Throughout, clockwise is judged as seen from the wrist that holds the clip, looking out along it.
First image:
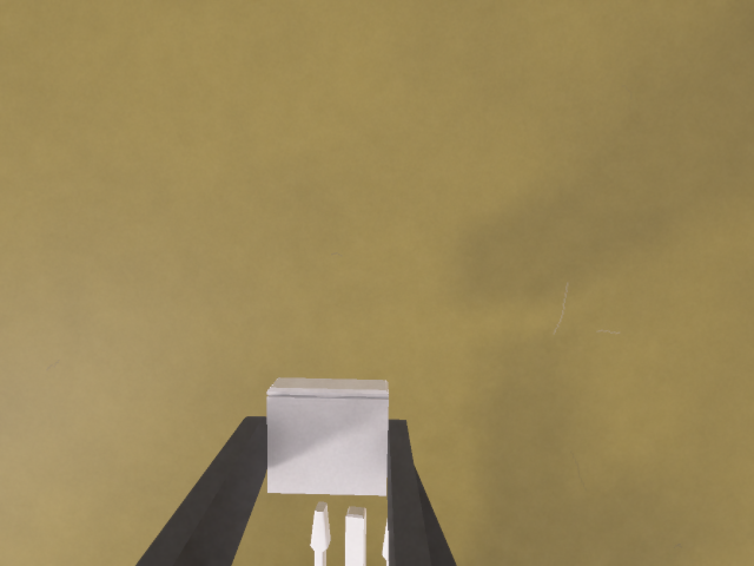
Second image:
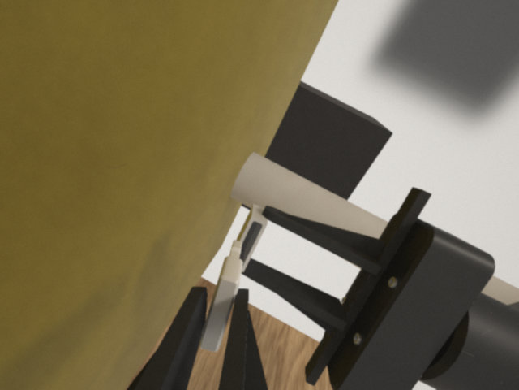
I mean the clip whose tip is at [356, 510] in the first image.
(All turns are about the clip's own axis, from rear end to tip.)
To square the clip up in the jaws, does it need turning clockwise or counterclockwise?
Counterclockwise
